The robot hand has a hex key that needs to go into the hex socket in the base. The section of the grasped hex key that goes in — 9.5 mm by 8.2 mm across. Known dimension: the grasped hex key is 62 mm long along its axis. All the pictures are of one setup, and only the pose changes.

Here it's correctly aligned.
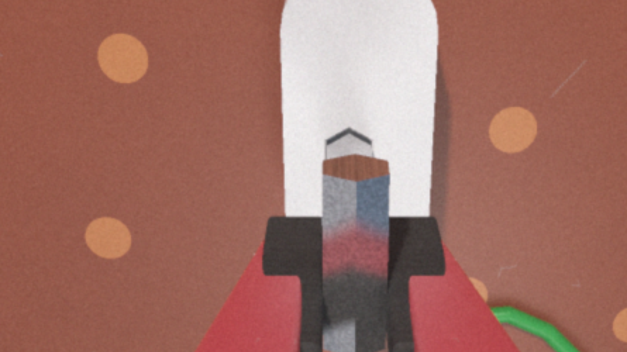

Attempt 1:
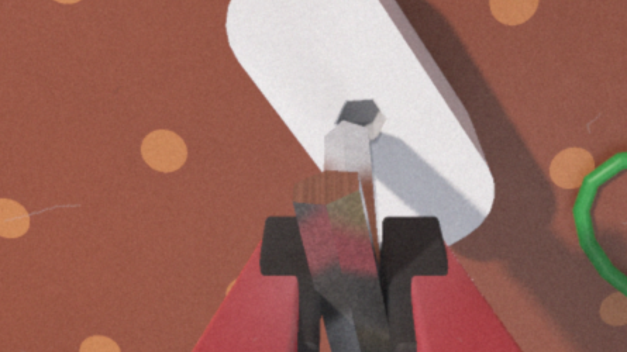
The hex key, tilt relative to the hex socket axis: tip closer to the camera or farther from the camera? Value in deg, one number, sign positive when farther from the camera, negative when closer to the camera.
-2.2

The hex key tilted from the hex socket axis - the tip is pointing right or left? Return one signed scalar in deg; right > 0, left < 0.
-0.1

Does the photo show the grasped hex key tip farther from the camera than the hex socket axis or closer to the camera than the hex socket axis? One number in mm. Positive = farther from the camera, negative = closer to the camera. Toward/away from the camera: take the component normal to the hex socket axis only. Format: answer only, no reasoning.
0

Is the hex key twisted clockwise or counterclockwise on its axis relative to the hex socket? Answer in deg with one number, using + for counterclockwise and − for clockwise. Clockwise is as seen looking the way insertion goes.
-23.0

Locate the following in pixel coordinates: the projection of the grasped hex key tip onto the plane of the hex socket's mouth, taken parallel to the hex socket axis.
(347, 123)

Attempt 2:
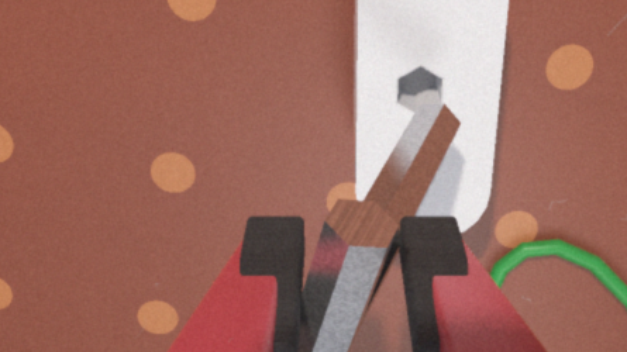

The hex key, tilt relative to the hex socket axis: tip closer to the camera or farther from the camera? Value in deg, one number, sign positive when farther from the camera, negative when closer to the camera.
-2.9

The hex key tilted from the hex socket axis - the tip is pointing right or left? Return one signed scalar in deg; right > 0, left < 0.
21.7

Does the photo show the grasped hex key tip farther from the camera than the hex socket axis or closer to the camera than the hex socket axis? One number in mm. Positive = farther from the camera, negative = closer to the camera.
1

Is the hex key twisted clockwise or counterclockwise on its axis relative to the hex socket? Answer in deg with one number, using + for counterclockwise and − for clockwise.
-16.0

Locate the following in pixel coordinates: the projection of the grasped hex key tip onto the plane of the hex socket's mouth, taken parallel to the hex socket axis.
(429, 92)

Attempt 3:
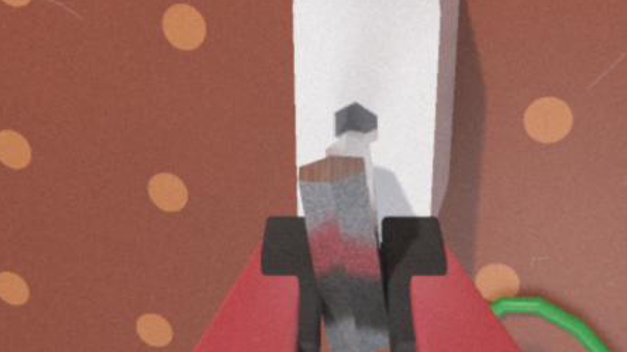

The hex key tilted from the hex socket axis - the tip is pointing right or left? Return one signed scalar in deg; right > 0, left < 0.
-13.4

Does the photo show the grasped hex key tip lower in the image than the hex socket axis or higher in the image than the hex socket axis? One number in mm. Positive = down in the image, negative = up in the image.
2

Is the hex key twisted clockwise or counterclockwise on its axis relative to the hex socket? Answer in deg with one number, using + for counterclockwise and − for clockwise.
8.7

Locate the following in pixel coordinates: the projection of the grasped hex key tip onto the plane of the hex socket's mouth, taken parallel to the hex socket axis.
(362, 135)

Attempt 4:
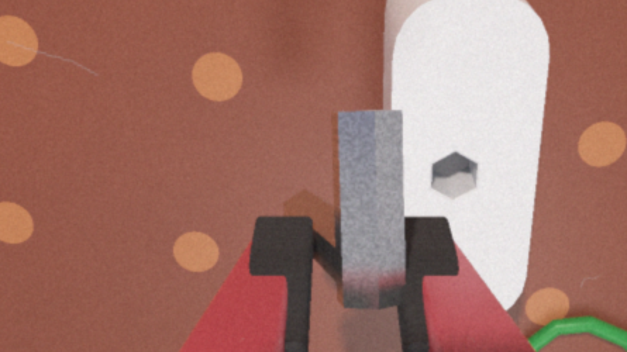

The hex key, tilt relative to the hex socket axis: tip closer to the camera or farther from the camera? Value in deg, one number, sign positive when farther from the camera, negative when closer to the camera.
17.3

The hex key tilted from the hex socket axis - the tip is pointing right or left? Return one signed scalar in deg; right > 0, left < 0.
-12.4

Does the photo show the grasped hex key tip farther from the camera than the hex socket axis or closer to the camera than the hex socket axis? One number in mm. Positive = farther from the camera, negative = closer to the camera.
3

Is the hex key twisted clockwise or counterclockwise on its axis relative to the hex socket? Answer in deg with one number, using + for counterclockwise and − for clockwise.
-0.4

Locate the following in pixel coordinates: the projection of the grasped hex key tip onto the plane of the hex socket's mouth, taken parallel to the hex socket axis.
(305, 206)

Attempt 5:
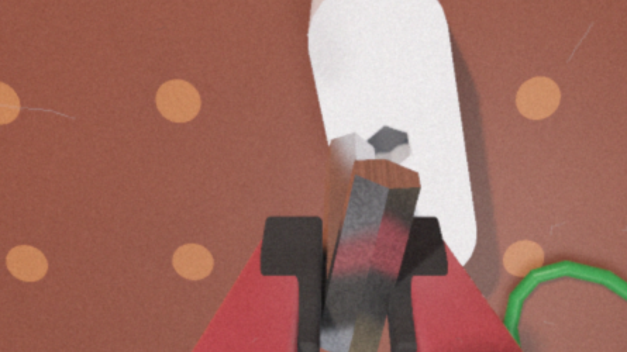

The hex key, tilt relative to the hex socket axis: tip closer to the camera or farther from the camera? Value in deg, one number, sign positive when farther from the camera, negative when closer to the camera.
-0.7

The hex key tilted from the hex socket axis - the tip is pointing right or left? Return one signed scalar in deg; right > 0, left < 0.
0.3

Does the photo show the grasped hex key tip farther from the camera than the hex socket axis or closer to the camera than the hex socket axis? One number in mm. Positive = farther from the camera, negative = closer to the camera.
-7

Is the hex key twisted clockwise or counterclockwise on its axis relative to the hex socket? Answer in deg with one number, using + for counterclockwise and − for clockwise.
-22.7

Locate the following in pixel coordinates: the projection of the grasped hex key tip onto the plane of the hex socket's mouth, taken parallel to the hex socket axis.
(348, 119)

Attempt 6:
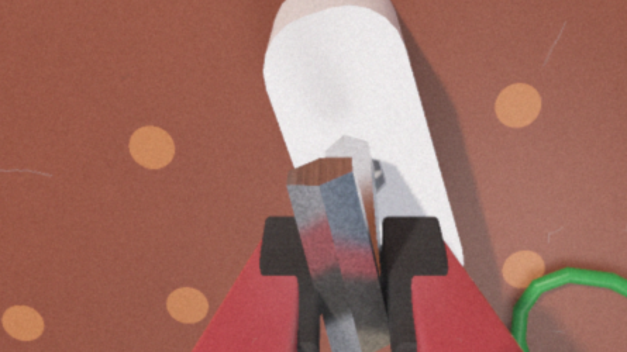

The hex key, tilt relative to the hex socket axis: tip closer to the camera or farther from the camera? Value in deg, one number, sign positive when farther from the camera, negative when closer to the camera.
0.0

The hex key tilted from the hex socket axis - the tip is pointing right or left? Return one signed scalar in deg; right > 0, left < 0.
0.0

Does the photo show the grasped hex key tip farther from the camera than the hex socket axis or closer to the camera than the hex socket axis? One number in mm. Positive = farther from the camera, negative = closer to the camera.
-9

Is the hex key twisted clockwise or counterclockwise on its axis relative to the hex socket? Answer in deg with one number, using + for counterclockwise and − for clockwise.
-4.6

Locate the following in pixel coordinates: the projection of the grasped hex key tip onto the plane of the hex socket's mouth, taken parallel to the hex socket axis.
(348, 134)
